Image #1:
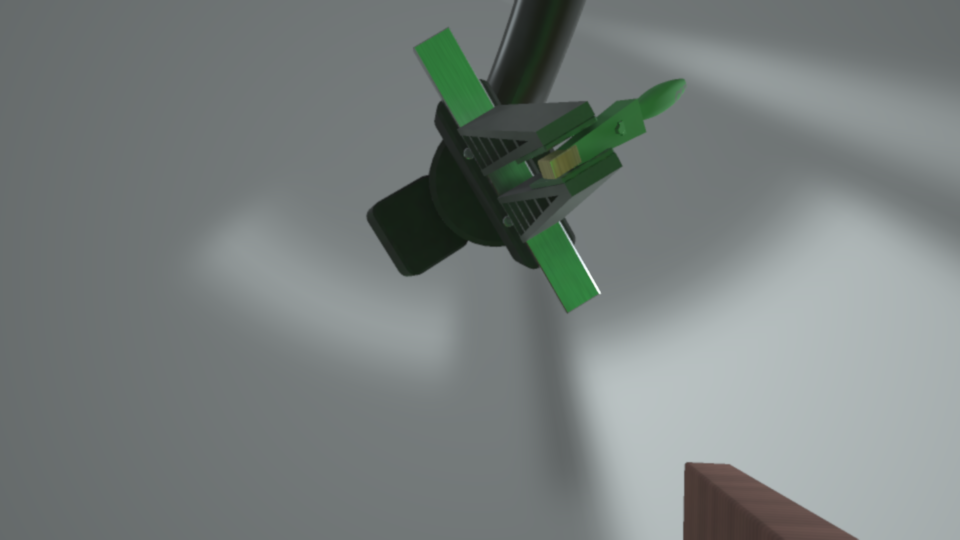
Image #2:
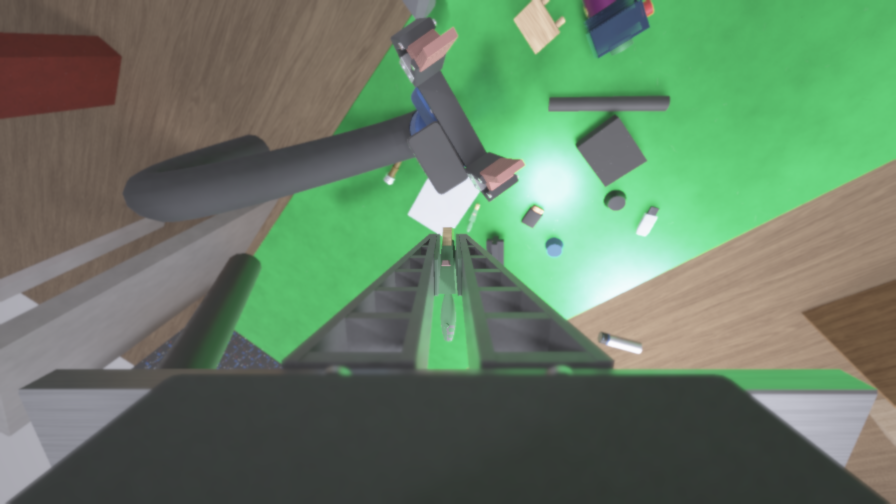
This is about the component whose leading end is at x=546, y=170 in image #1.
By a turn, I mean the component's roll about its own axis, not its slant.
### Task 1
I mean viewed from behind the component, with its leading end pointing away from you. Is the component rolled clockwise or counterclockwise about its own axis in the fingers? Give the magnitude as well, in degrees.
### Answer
counterclockwise, 17°
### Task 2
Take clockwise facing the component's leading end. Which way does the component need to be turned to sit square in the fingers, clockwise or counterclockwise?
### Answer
counterclockwise
